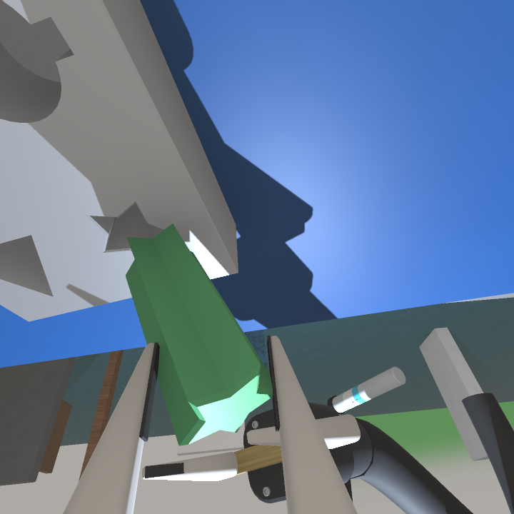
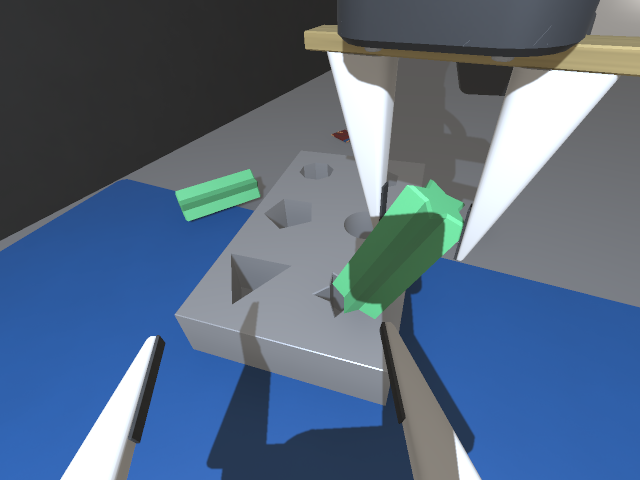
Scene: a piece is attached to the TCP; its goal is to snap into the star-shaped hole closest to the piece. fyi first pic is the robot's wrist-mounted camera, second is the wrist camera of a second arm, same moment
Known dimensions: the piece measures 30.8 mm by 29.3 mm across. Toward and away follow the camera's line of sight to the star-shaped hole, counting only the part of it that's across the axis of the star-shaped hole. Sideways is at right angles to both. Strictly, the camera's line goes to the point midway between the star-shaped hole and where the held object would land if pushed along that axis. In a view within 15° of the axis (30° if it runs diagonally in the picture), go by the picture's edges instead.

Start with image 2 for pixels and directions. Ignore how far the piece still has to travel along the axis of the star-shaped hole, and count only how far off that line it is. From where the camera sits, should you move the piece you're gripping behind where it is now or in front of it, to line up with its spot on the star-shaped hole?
Behind

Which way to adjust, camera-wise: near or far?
Far.

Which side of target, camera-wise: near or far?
Near.

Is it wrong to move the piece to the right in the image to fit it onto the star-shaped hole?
Yes

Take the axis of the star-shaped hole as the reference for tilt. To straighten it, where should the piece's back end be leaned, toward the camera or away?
It should be leaned away from the camera.

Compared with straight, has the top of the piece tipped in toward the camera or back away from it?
It has tipped 3 degrees in toward the camera.

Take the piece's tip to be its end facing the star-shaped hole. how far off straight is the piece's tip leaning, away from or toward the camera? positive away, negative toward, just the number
+3°

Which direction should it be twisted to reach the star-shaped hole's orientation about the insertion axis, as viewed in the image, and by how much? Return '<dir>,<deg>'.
counterclockwise,15

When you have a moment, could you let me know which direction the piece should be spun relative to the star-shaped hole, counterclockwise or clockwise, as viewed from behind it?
Counterclockwise

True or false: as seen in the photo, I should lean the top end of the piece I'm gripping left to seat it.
True

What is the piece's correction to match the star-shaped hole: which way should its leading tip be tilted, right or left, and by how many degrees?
Right, 25 degrees

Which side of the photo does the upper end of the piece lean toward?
The right.
